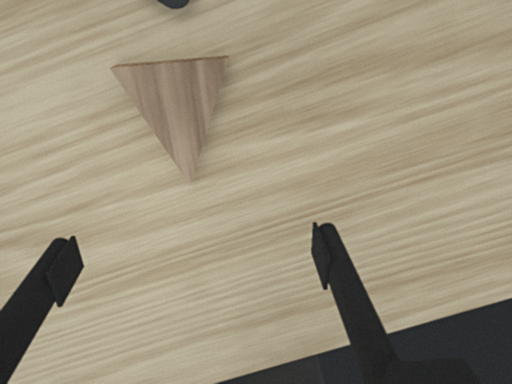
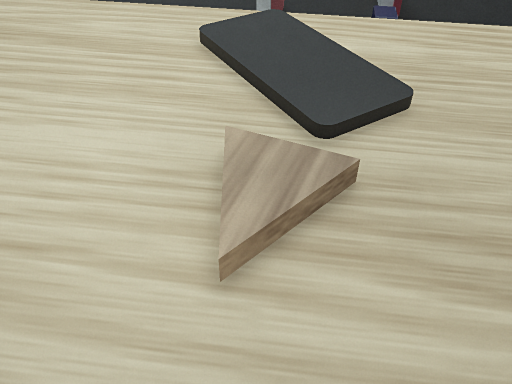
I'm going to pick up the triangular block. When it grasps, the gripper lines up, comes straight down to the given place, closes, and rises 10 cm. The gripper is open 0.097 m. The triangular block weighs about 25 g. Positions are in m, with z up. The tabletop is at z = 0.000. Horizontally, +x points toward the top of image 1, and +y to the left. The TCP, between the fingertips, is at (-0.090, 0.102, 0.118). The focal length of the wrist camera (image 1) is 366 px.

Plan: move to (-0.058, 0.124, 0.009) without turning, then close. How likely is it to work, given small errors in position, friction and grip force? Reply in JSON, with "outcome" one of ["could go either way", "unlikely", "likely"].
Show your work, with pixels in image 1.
Open fingertips: (97, 109) and (248, 103)
Their height above the table: 0.009 m
Way in: clear.
The fingers overlap it by 0.005 m from their tips.
Width at the pads: 0.053 m
Once gripped, the pads press on it about 25° from head-on.
Weight: about 25 g
Center of mass: (178, 105), 0.000 m horizontally from the middle of where it's gripped
The pads can hold that.
Answer: {"outcome": "likely"}

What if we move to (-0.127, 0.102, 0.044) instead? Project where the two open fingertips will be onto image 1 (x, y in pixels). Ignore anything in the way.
(134, 229) and (284, 221)

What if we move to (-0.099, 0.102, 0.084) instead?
(108, 225) and (297, 215)

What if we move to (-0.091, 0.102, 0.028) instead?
(132, 167) and (283, 160)
